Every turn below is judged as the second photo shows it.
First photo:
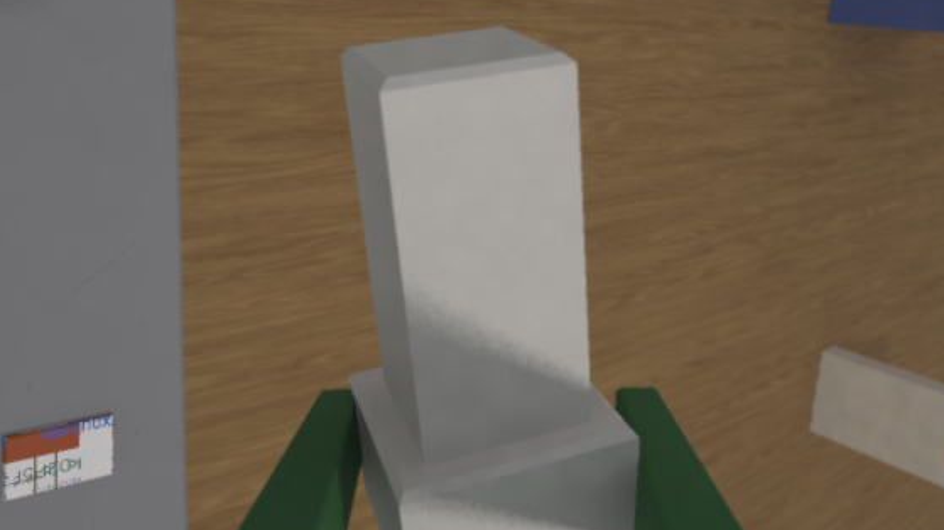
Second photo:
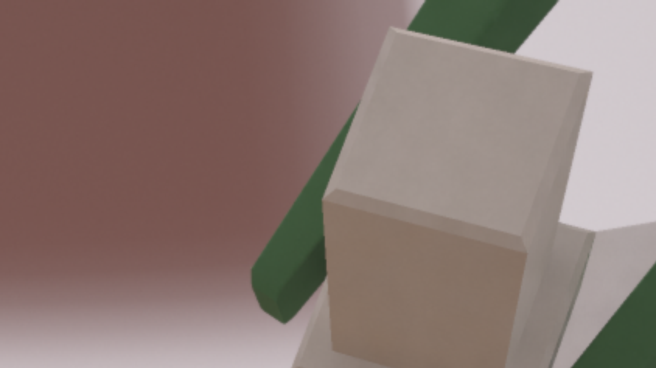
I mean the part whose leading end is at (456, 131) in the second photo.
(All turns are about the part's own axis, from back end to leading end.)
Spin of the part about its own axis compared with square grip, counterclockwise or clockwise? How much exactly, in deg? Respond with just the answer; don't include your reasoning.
Counterclockwise, 19°

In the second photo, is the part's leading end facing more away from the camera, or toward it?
Toward

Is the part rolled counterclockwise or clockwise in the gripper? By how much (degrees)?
Counterclockwise, 19°
